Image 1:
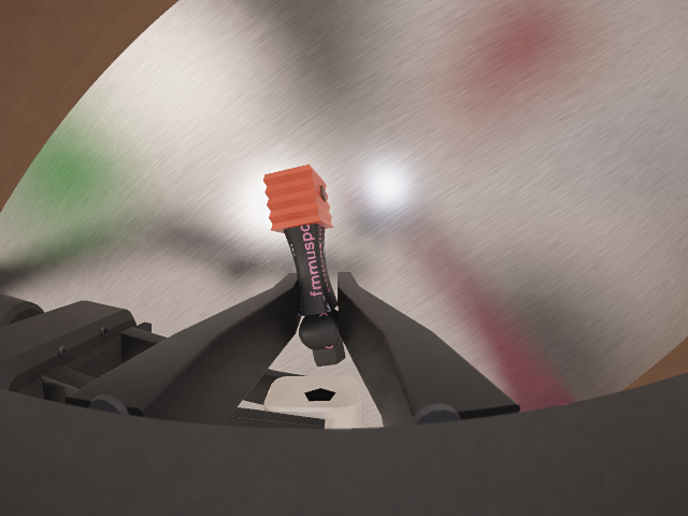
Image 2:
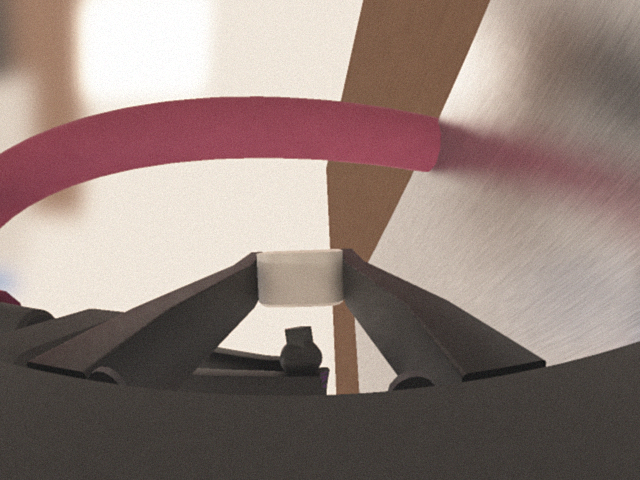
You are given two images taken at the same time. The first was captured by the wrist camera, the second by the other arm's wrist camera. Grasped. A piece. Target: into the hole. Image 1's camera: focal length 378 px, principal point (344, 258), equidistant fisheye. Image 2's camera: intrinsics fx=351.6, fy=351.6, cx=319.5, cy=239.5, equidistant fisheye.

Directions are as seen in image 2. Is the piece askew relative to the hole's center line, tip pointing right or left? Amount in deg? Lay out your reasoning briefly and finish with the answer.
Tip at (296, 327)
10 mm back along its center line: (299, 349)
If it were straight, that would be at (297, 349)
The difference has a component of 2.2 px right
At about 2.27 px/mm, that's 2.2 / 2.27 = 1.0 mm
Its back end leans asin(1.0 / 10) = 6° that way, so its tip points left
Answer: 6° left

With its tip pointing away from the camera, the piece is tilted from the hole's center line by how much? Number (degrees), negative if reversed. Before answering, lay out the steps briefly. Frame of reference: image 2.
Tip at (296, 327)
10 mm back along its center line: (299, 349)
If it were straight, that would be at (297, 349)
The difference has a component of 1.1 px towards the camera
At about 0.68 px/mm, that's 1.1 / 0.68 = 1.6 mm
Its back end leans asin(1.6 / 10) = 9° that way, so its tip points away from the camera
Answer: 9

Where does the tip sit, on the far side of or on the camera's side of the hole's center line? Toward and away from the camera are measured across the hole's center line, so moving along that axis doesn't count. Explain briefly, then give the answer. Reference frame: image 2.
Image 2: tip at (296, 327), hole at (293, 298)
Image 1: tip at (329, 361), hole at (319, 395)
Let g be the gap along the axis, d the offset away from image 2's camera, and s the offset to the right in image 2
s ≈ 0.9 mm
In image 2 it looks 13.0 mm out along the axis: 0.99 g - 0.16 d = 13.0
In image 1 it looks 4.1 mm across the axis (right is positive): 0.99 d + 0.15 s = 4.1
Solving: g = 13.8 mm, d = 4.0 mm
Answer: Far side

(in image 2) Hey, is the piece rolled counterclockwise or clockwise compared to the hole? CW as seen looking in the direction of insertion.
Clockwise
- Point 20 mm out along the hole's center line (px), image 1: (317, 347)
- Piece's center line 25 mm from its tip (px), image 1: (317, 298)
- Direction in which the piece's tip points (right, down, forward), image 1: [0.18, 0.98, -0.02]
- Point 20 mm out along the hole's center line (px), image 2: (295, 343)
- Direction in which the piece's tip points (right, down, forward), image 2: [-0.14, -0.98, 0.16]
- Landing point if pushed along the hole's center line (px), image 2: (294, 296)
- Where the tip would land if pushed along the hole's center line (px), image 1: (330, 394)

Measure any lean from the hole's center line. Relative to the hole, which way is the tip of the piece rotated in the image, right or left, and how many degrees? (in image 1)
Right, 8 degrees

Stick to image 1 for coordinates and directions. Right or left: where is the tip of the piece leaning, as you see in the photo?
right
